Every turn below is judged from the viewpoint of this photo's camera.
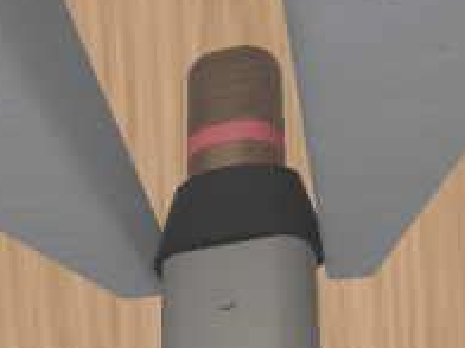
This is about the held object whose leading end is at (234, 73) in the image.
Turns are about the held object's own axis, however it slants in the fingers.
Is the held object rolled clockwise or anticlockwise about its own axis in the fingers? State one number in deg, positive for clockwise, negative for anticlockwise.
-9
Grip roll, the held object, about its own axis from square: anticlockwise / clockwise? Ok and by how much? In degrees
9 degrees anticlockwise
